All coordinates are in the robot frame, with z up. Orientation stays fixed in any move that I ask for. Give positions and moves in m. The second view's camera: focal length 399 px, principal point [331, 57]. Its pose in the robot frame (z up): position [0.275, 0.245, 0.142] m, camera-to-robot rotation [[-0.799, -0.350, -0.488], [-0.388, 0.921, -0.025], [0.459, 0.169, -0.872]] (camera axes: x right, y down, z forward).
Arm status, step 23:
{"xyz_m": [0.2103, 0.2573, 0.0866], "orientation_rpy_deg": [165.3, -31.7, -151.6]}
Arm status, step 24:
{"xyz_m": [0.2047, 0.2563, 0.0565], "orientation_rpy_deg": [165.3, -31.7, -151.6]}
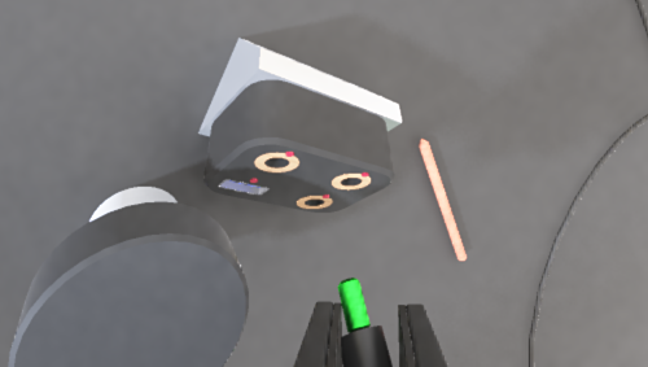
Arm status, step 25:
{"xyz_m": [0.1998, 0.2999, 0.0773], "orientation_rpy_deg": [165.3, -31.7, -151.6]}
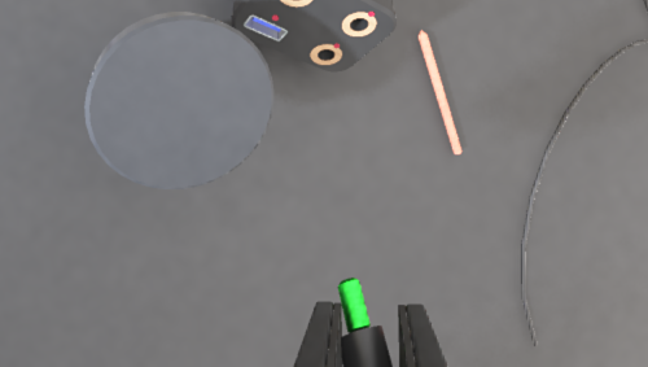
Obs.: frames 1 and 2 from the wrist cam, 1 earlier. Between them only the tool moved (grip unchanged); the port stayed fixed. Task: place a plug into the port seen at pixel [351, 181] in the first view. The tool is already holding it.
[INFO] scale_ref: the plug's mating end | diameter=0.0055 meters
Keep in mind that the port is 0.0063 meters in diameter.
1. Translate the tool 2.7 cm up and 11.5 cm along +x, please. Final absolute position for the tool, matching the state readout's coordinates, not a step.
[0.3148, 0.2999, 0.1043]
